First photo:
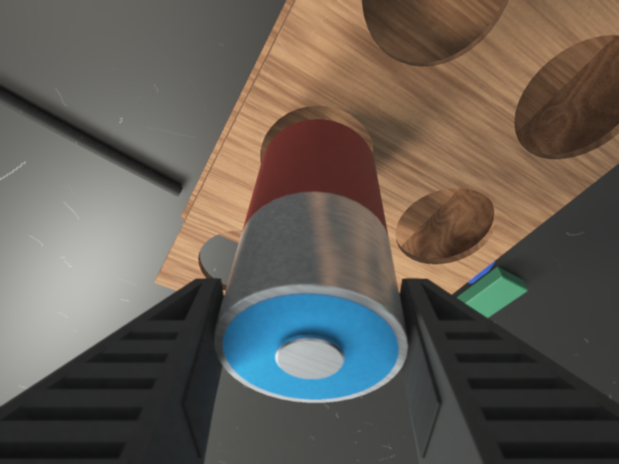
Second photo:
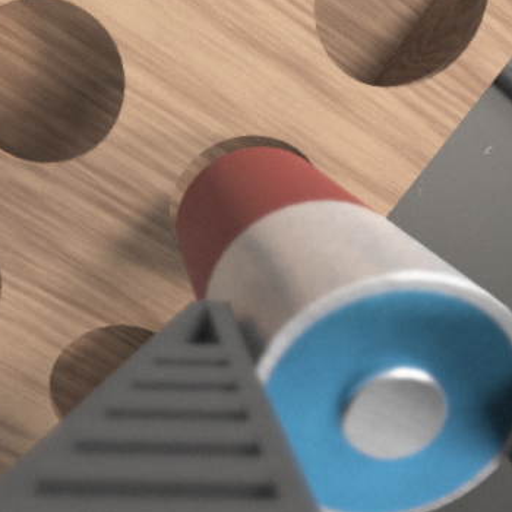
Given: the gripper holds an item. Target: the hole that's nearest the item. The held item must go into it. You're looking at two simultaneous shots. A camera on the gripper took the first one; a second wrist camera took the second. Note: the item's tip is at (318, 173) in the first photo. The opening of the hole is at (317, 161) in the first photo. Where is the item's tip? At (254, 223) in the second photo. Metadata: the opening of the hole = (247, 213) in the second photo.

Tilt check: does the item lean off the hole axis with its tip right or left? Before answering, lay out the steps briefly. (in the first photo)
Tip at (318, 173)
50 mm back along its center line: (312, 304)
If it were straight, that would be at (320, 311)
The difference has a component of 8.4 px left
At about 5.19 px/mm, that's 8.4 / 5.19 = 1.6 mm
Its back end leans asin(1.6 / 50) = 2° that way, so its tip points right
Answer: Right

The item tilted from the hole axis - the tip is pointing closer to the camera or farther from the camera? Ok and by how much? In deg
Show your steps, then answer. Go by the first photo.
If it were straight, the item would be seen about 32° from end-on
It's seen about 30° from end-on
Its back end leans 32 - 30 = 2° closer to the camera, so its tip points farther from the camera
Answer: Farther, 2°

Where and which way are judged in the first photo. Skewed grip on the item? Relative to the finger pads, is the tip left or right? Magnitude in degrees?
Right, 2°
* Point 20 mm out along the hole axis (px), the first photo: (317, 199)
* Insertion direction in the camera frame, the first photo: [0.00, -0.66, 0.75]
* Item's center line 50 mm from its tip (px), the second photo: (350, 356)
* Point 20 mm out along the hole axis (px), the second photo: (270, 243)
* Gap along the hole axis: 7.2 mm
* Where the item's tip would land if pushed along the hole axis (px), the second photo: (247, 213)
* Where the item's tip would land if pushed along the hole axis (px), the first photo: (317, 160)
